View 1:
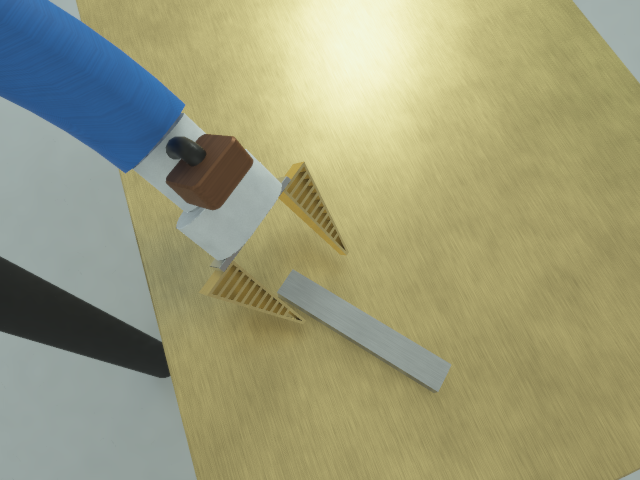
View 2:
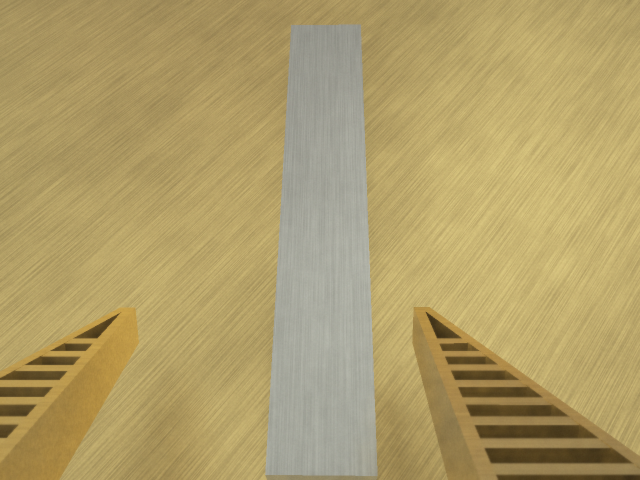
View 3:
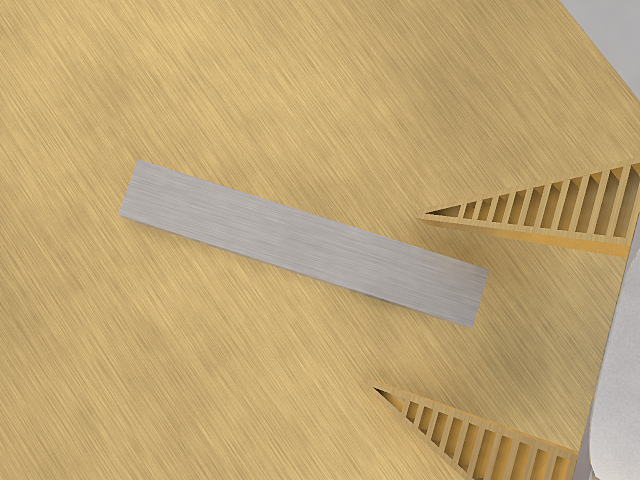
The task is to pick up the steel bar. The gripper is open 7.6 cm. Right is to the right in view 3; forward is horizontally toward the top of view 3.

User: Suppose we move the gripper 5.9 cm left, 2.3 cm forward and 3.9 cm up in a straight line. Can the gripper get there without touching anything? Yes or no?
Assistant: Yes
